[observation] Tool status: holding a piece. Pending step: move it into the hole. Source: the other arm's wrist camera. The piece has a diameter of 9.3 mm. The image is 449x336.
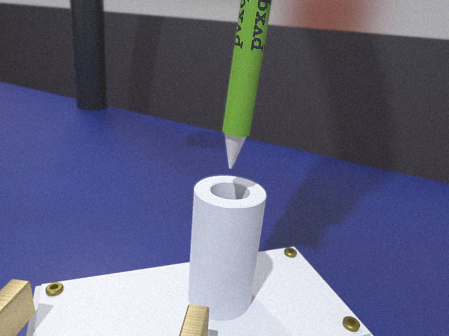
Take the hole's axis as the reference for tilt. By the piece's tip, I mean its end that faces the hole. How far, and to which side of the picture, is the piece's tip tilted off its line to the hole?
2.9° to the left

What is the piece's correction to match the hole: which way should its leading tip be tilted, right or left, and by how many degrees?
Right, 2.9 degrees

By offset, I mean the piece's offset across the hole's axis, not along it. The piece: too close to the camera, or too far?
Too close

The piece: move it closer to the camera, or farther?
Farther

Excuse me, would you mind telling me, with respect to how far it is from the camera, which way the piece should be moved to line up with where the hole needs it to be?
Farther from the camera

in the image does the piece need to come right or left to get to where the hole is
right

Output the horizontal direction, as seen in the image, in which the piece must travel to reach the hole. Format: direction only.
right
